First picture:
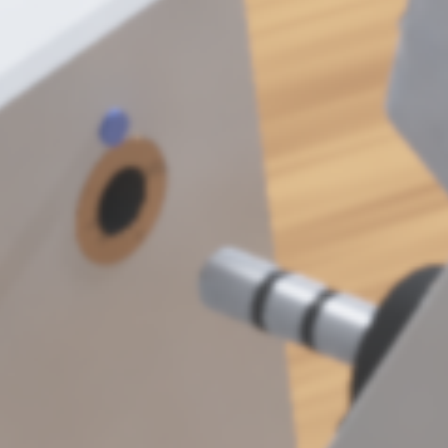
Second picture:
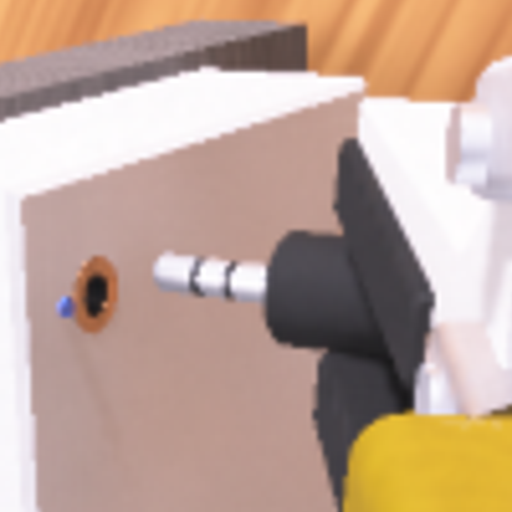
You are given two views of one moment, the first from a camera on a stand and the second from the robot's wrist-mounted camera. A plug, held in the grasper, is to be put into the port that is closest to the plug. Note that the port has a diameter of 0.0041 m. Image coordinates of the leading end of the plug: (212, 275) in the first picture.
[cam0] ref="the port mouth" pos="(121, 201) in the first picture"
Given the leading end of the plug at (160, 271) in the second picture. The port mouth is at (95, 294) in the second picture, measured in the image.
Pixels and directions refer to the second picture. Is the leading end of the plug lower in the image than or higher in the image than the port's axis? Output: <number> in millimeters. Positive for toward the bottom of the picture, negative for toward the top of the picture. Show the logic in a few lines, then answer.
Tip at (160, 271), port at (95, 294)
Gap along the axis ≈ 4.5 mm
Pushed straight in, it lands at (120, 266)
Its miss has a component of 31.1 px toward the top of the picture
Scale that way ≈ 10.6 px/mm
Offset = 31.1 / 10.6 = 2.9 mm
Answer: -2.9

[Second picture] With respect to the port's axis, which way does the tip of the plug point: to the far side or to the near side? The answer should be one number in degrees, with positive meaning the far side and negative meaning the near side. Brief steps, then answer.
Tip at (160, 271)
20 mm back along its center line: (351, 295)
If it were straight, that would be at (351, 295)
The difference has a component of 0.0 px to the near side
At about 5.12 px/mm, that's 0.0 / 5.12 = 0.0 mm
Its rear end leans asin(0.0 / 20) = 0° that way
Answer: 0

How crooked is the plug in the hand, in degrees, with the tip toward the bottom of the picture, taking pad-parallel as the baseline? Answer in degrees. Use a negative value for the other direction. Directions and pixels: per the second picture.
8

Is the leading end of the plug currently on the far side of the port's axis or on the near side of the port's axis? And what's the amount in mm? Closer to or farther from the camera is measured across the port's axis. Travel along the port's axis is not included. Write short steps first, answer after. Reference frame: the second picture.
The second picture: tip at (160, 271), port at (95, 294)
The first picture: tip at (212, 275), port at (121, 201)
Let g be the gap along the axis, d the offset away from the second picture's camera, and s the offset downward in the second picture
s ≈ -2.9 mm
In the second picture it looks 5.8 mm out along the axis: 0.83 g + 0.56 d + 0.01 s = 5.8
In the first picture it looks 1.9 mm across the axis (down is positive): 0.89 d + 0.46 s = 1.9
Solving: g = 4.6 mm, d = 3.6 mm
Answer: Far side, 3.6 mm
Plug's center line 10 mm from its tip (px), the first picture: (353, 332)
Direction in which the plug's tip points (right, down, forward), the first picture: [-0.83, -0.25, 0.50]
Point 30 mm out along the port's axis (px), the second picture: (386, 334)
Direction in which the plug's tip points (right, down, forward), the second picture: [-0.82, -0.10, 0.56]
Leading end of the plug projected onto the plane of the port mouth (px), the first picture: (150, 250)

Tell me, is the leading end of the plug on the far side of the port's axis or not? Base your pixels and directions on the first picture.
Yes

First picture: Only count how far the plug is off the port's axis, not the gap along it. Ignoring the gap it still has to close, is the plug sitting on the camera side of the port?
No
